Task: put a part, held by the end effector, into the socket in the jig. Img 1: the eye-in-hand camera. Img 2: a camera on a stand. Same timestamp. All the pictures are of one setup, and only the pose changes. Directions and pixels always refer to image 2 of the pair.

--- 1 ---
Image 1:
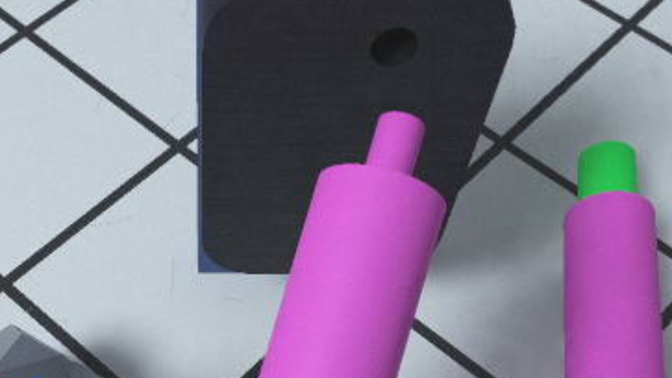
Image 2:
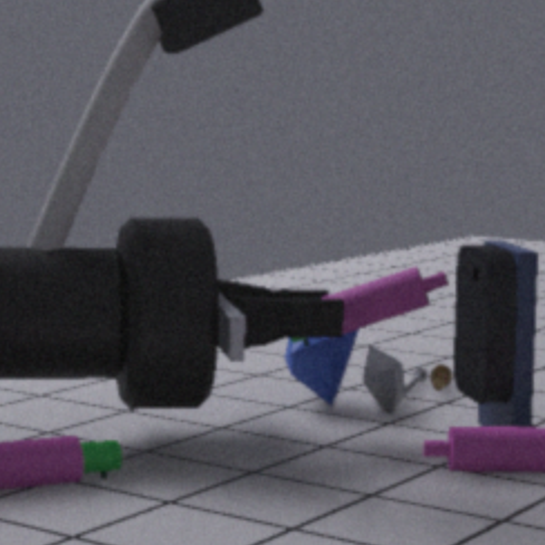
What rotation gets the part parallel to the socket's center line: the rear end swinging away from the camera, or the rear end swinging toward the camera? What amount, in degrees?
Toward, 21 deg

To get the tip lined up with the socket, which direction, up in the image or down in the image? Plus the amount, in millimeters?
Up, 1 mm
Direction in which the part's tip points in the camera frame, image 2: [0.93, -0.32, -0.19]

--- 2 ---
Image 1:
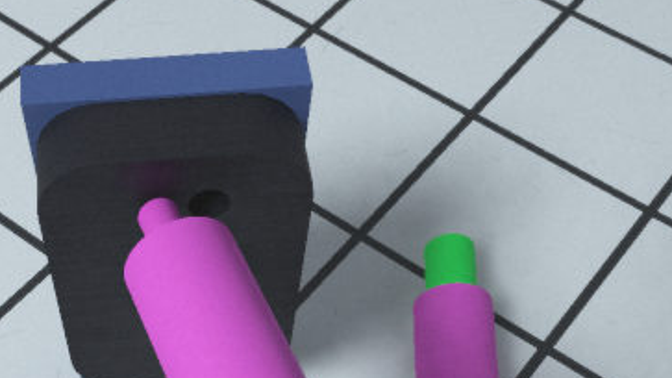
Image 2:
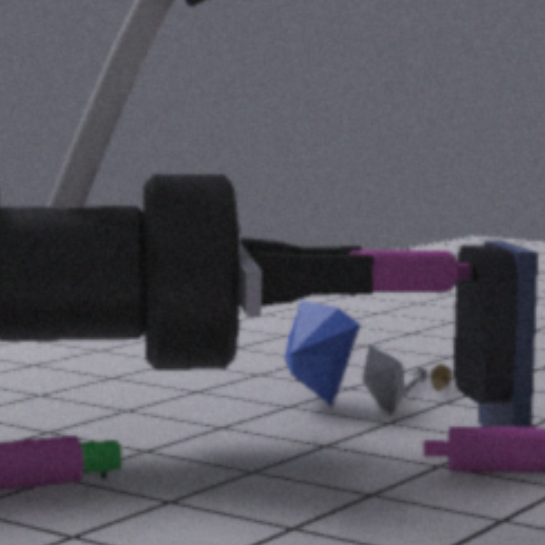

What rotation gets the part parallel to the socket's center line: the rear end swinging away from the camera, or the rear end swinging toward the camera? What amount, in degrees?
Away, 15 deg

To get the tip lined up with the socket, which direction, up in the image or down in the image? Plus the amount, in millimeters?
Down, 1 mm
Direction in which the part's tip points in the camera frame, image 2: [0.91, 0.01, 0.42]

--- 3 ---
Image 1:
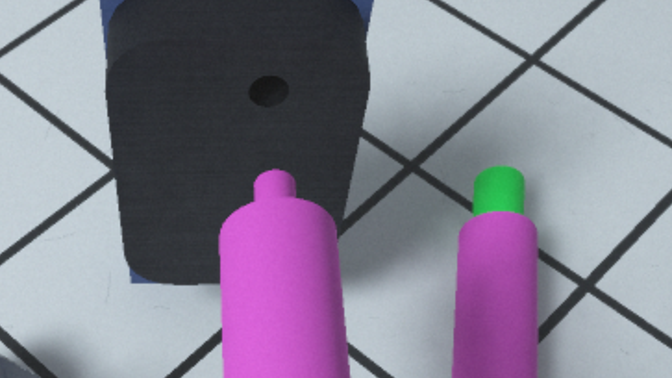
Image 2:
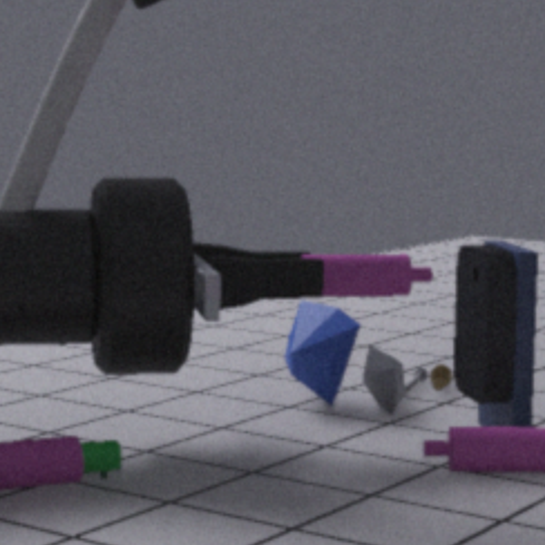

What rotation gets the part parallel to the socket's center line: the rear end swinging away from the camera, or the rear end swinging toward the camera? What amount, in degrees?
0 deg

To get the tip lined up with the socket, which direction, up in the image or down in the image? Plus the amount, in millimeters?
0 mm
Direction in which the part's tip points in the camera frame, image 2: [0.99, -0.01, 0.16]

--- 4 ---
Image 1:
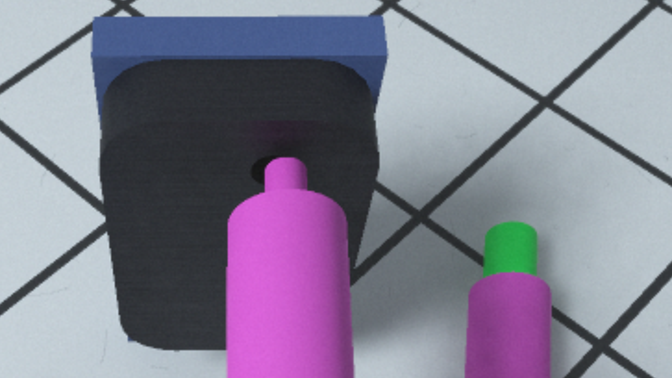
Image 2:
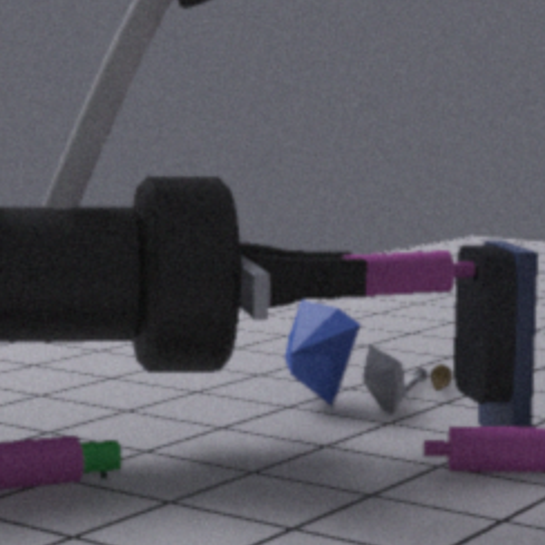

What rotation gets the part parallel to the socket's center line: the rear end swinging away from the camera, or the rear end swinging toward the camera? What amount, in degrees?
Toward, 2 deg

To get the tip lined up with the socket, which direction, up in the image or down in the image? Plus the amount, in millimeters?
Down, 2 mm
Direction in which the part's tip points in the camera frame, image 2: [0.99, -0.05, 0.13]

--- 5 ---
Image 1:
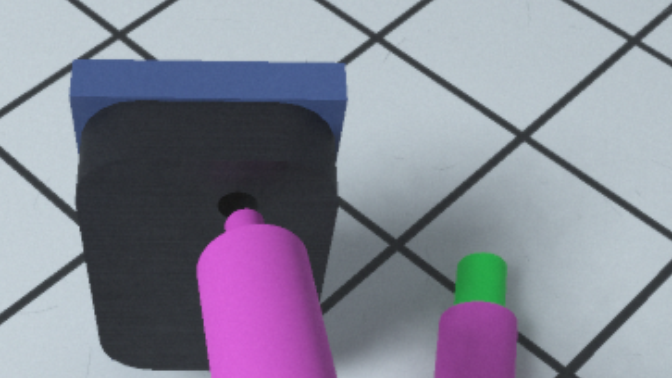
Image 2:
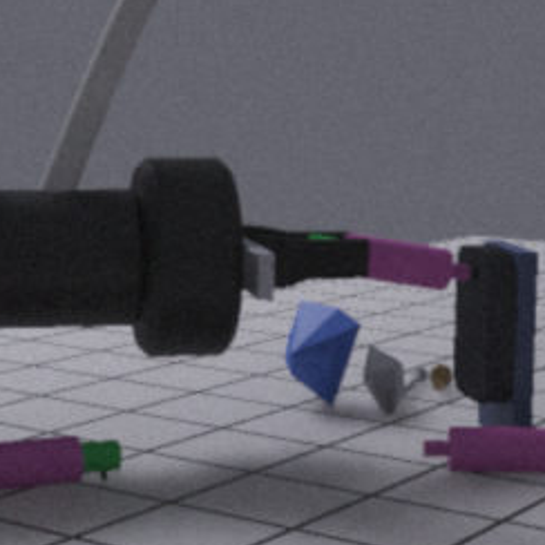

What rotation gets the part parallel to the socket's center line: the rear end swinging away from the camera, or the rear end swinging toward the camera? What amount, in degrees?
Away, 8 deg

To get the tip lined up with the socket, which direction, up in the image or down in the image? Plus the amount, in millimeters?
Down, 1 mm
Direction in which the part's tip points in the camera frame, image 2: [0.94, 0.14, 0.29]

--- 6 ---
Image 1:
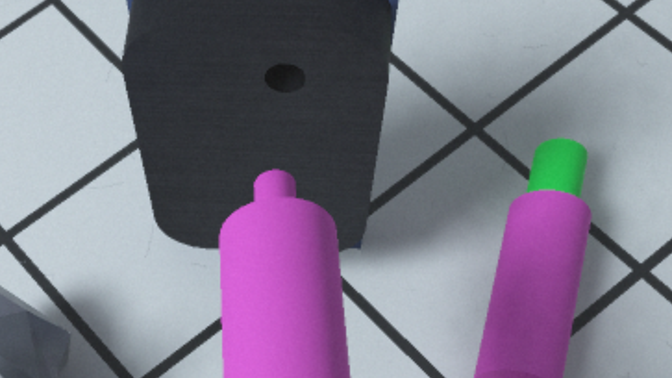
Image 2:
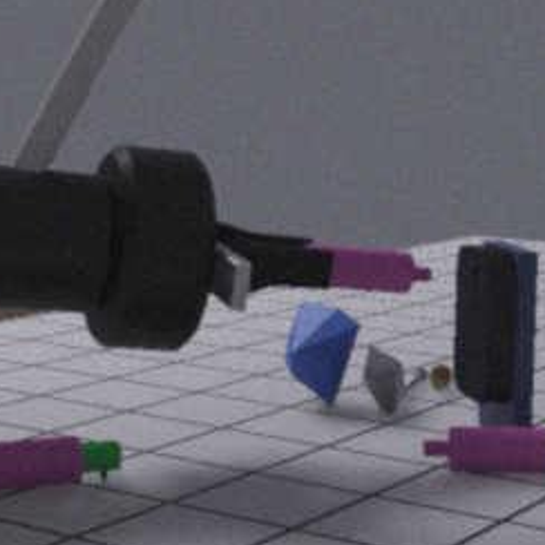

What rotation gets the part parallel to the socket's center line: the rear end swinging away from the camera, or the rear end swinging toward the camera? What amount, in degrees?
Away, 8 deg

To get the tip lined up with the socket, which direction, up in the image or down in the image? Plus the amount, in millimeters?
0 mm
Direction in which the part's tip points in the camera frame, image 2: [0.95, 0.08, 0.30]
